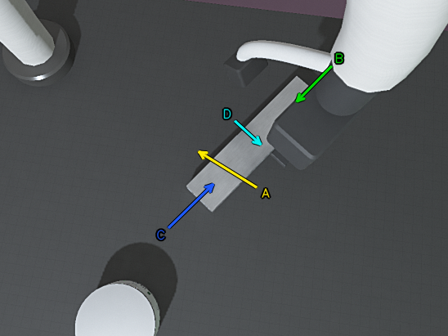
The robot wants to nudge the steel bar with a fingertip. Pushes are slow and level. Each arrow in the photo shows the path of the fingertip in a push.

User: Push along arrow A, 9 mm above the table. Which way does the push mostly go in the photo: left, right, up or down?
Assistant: left

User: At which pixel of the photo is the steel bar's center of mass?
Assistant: [255, 143]

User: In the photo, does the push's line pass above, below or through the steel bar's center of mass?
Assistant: Below it

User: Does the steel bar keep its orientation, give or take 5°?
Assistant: No
